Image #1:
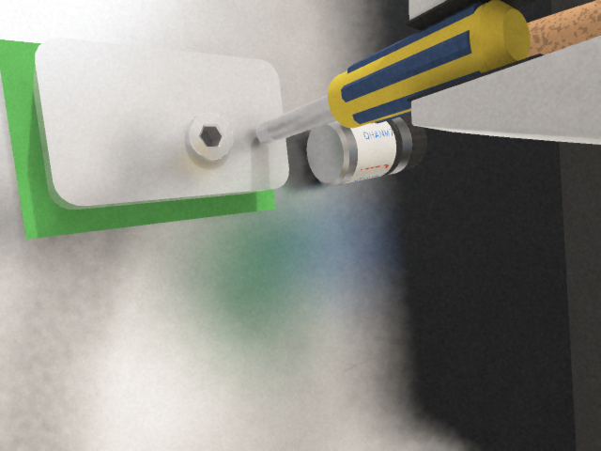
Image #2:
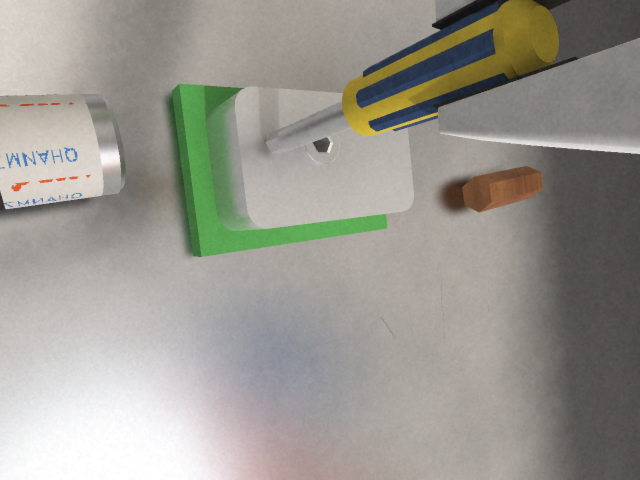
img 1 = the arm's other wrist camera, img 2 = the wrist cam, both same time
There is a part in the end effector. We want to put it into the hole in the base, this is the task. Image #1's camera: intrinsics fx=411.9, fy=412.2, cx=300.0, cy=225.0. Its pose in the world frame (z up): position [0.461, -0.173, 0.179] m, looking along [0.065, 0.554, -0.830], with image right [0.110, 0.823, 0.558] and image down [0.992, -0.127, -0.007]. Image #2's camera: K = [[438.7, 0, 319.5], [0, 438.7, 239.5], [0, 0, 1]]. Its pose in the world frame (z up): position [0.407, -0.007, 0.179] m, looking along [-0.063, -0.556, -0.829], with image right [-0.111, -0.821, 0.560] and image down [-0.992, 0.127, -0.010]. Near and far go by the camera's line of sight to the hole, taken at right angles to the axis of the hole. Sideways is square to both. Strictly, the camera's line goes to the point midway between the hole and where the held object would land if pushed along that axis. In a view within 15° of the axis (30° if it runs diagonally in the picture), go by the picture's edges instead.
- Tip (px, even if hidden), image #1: [264, 134]
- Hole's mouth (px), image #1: [212, 136]
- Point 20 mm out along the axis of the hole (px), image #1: [234, 124]
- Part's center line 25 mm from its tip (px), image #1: [298, 120]
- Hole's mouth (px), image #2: [322, 142]
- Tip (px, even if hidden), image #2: [274, 143]
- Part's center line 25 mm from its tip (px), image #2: [311, 128]
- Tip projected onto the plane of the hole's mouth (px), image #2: [274, 143]
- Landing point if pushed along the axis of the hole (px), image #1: [263, 134]
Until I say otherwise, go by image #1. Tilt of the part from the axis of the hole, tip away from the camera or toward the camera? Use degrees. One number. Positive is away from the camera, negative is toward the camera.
0
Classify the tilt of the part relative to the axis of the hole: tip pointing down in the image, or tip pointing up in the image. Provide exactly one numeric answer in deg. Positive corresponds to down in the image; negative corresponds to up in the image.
0
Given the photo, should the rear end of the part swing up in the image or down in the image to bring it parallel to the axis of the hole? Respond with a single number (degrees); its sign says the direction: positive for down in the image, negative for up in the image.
0
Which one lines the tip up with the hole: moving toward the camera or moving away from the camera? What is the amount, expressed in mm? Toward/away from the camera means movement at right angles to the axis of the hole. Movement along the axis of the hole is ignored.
21 mm toward
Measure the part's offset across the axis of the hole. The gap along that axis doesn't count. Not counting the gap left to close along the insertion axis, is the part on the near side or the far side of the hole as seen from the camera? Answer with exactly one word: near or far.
far
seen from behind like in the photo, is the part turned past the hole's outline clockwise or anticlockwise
clockwise
